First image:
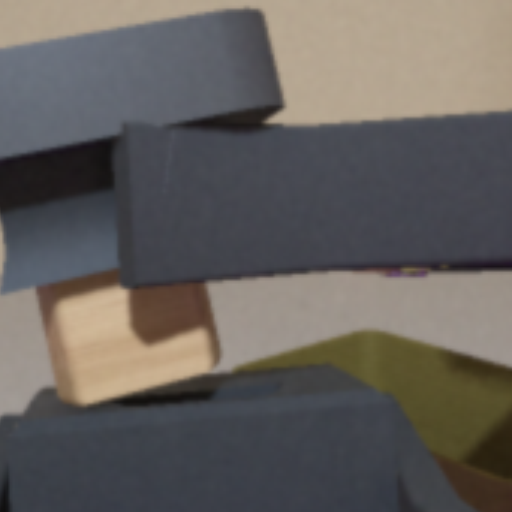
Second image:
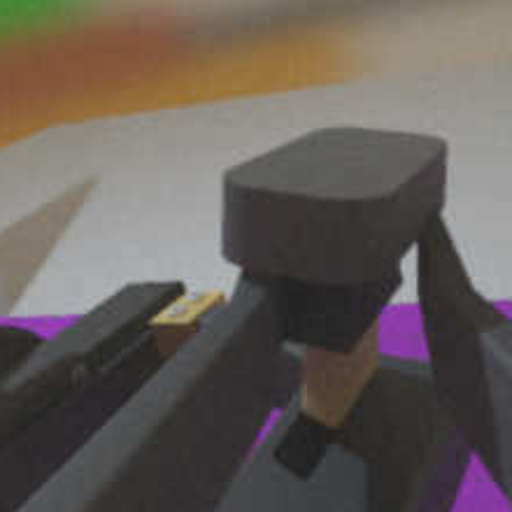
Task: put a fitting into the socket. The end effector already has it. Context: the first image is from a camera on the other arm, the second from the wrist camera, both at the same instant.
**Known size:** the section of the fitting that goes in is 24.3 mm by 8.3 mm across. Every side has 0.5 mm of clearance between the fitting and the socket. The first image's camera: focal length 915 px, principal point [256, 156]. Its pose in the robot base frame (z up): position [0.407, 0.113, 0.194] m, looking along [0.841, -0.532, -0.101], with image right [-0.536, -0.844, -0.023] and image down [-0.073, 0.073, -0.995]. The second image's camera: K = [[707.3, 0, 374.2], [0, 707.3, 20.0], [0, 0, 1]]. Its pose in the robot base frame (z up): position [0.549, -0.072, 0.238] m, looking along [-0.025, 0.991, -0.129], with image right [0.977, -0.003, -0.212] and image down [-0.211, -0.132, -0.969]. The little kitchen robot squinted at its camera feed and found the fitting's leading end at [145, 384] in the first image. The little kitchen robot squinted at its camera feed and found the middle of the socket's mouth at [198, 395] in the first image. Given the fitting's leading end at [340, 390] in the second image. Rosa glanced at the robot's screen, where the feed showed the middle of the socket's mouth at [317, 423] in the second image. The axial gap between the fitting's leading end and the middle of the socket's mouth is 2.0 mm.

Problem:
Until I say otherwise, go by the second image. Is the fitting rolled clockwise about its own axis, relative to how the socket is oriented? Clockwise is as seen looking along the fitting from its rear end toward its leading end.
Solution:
no
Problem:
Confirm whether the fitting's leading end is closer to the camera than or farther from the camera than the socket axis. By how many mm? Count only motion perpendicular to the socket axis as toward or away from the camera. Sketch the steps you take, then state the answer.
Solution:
The second image: leading end at [340, 390], socket at [317, 423]
The first image: leading end at [145, 384], socket at [198, 395]
Let g be the gap along the axis, d the offset away from the second image's camera, and s the offset to the right in the second image
s ≈ 4.7 mm
In the second image it looks 5.3 mm out along the axis: 0.76 g + 0.65 d - 0.01 s = 5.3
In the first image it looks 2.1 mm out along the axis: 0.99 g - 0.08 d + 0.13 s = 2.1
Solving: g = 2.0 mm, d = 5.9 mm
=> 5.9 mm farther
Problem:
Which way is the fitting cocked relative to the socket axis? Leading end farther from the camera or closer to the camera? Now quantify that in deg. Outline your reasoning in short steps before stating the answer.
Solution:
If it were straight, the fitting would be seen about 51° from end-on
It's seen about 59° from end-on
Its rear end leans 59 - 51 = 8° farther from the camera, so its leading end points closer to the camera
=> 8° closer
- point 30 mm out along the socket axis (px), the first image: [186, 184]
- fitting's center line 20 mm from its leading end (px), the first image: [115, 246]
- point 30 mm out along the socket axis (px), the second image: [311, 282]
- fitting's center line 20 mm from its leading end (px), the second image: [343, 293]
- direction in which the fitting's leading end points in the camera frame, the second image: [-0.03, 1.00, 0.05]
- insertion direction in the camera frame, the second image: [0.02, 0.98, 0.20]
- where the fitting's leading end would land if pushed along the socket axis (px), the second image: [340, 399]
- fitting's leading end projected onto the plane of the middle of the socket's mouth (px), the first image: [146, 399]
